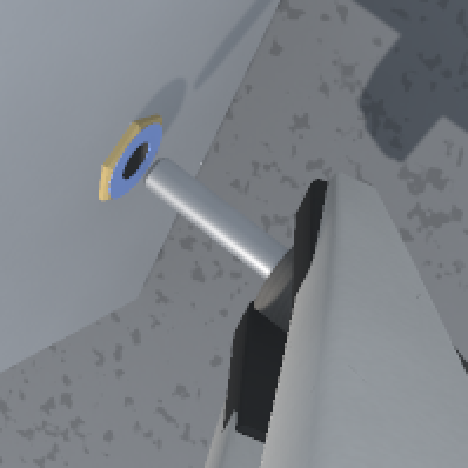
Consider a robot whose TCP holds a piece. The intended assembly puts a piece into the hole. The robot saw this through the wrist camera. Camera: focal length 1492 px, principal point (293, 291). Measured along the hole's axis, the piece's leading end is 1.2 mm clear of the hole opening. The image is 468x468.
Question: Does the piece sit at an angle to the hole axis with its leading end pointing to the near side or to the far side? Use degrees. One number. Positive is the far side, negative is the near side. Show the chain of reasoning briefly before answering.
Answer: If it were straight, the piece would be seen about 72° from end-on
It's seen about 73° from end-on
Its tail end leans 73 - 72 = 1° to the far side, so its leading end points to the near side
Answer: -1
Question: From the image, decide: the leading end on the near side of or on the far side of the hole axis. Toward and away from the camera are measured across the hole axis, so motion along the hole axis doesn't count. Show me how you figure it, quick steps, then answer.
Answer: Leading end at (152, 169), hole at (135, 160)
Gap along the axis ≈ 1.2 mm
Pushed straight in, it lands at (144, 163)
Its miss has a component of 8.5 px to the far side
Scale that way ≈ 3.07 px/mm
Offset = 8.5 / 3.07 = 2.8 mm
Answer: Far side
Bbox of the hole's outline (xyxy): [122, 142, 148, 179]
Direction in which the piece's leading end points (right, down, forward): [-0.78, -0.60, 0.17]
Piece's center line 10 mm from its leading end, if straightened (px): (228, 218)
